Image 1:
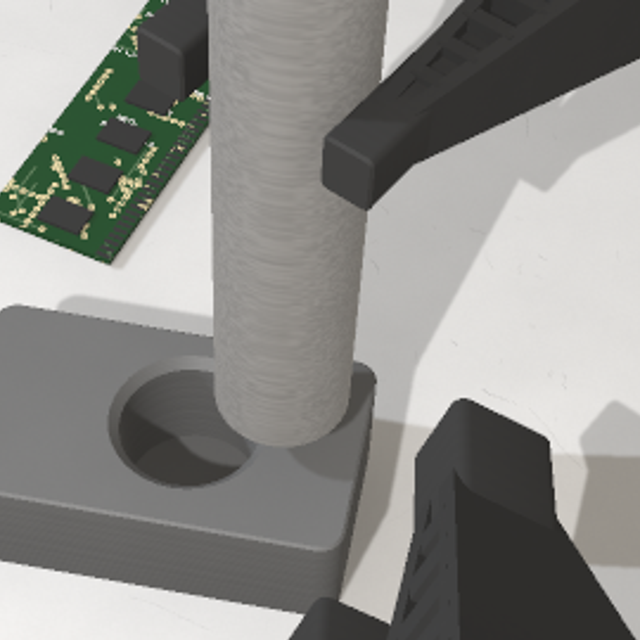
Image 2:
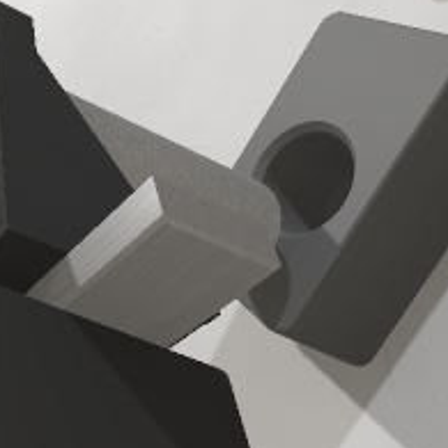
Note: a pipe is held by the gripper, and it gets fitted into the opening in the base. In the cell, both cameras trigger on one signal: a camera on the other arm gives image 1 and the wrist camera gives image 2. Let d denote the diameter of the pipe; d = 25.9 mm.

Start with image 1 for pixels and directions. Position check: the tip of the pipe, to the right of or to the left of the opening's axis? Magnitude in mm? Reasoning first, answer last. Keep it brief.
Leading end at [282, 391], opening at [189, 420]
Gap along the axis ≈ 10.3 mm
Pushed straight in, it lands at [281, 422]
Its miss has a component of 92.1 px to the right
Scale that way ≈ 5.09 px/mm
Offset = 92.1 / 5.09 = 18.1 mm
Answer: 18.1 mm right

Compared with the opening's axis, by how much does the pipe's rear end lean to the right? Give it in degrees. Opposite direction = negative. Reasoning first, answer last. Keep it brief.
Leading end at [282, 391]
50 mm back along its center line: [289, 211]
If it were straight, that would be at [286, 212]
The difference has a component of 3.4 px to the right
At about 6.04 px/mm, that's 3.4 / 6.04 = 0.6 mm
Its rear end leans asin(0.6 / 50) = 1° that way, so its leading end points to the left
Answer: 1
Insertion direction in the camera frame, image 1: [-0.04, 0.50, 0.86]
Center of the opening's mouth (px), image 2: [298, 178]
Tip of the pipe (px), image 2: [238, 229]
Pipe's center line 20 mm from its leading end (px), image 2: [174, 200]
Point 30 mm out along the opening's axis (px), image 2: [206, 132]
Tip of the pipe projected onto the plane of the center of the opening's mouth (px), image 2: [269, 243]
